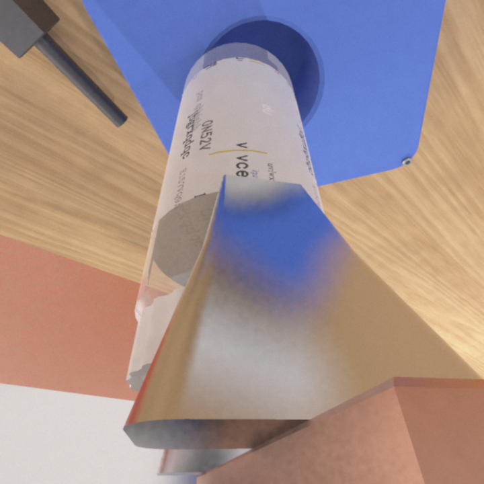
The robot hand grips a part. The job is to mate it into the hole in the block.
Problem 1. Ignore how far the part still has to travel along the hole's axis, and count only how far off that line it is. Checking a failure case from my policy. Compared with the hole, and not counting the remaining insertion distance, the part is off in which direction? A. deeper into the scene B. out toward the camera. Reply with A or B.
A
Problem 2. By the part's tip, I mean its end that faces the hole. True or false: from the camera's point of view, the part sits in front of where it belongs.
False
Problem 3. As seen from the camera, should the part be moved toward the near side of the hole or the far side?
near
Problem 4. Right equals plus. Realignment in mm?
9.7 mm
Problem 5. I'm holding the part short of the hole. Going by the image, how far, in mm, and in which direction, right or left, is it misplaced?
9.7 mm, left
